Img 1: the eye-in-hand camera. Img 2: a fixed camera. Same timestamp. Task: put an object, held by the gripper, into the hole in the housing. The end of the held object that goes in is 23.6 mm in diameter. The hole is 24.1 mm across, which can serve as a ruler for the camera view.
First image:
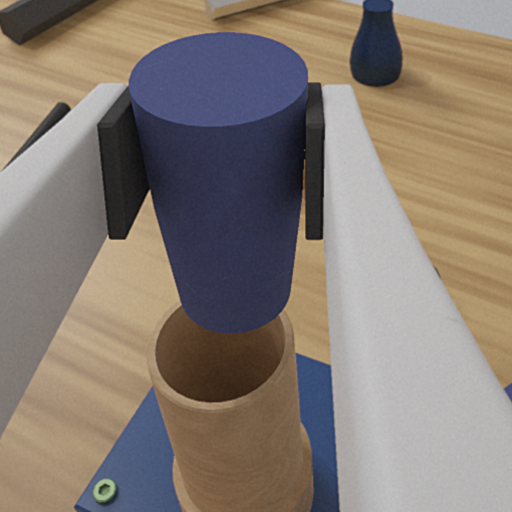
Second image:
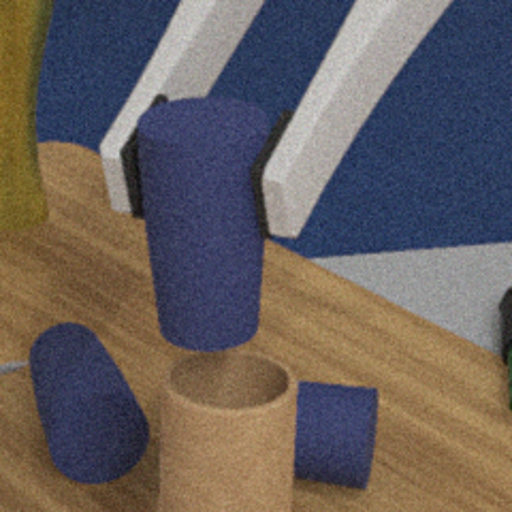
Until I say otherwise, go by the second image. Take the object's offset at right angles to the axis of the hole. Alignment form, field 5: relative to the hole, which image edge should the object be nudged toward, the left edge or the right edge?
Right edge
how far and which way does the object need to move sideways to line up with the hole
4 mm right
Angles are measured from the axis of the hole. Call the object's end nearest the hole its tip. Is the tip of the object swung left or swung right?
It's swung right.
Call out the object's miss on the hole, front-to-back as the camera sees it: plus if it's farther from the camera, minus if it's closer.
-1 mm
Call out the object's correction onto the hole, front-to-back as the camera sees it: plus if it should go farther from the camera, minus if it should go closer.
+1 mm
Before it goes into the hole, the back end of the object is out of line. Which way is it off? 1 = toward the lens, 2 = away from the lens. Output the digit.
1
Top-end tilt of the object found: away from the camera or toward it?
The top end is tilted 1.9° toward the camera.
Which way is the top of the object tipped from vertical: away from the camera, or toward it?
toward
